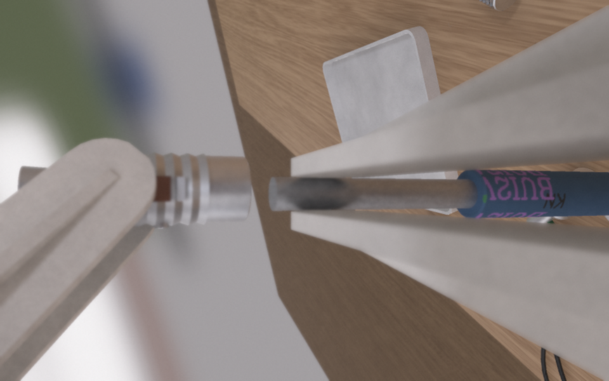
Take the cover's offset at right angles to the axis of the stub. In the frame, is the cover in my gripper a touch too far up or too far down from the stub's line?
up
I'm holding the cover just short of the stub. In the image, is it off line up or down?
up
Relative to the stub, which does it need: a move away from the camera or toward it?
toward
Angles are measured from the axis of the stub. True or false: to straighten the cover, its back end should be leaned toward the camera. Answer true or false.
false
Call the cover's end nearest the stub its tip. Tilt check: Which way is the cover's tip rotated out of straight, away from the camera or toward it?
The tip is rotated 3.2° away from the camera.
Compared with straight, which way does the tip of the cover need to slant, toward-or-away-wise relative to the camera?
Toward the camera
